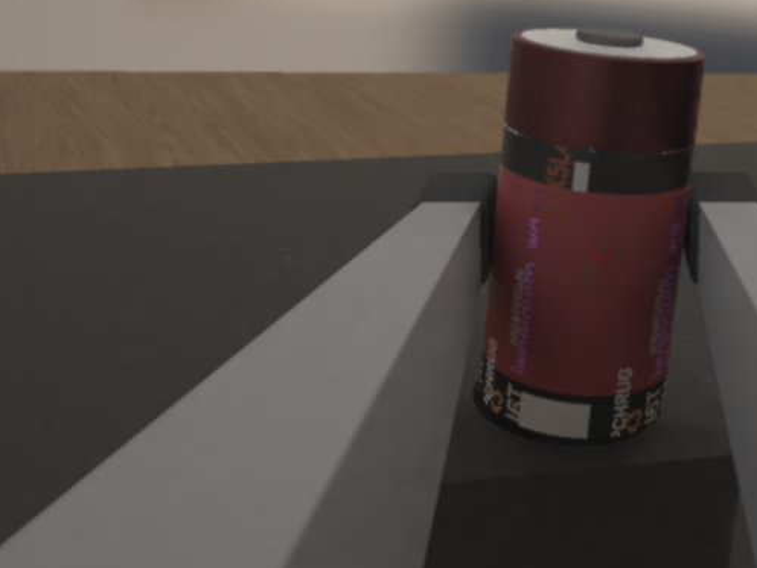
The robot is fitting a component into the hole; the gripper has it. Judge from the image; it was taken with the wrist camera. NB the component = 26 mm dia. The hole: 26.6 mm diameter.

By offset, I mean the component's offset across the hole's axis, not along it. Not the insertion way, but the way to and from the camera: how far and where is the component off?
4.2 mm too close to the camera
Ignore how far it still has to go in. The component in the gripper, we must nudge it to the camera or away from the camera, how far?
Away from the camera, 4.2 mm.
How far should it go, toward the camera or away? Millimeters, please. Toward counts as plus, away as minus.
-4.2 mm
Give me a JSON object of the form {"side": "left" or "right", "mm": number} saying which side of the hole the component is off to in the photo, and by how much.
{"side": "right", "mm": 1.0}
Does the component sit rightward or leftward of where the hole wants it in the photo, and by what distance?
Rightward, 1.0 mm
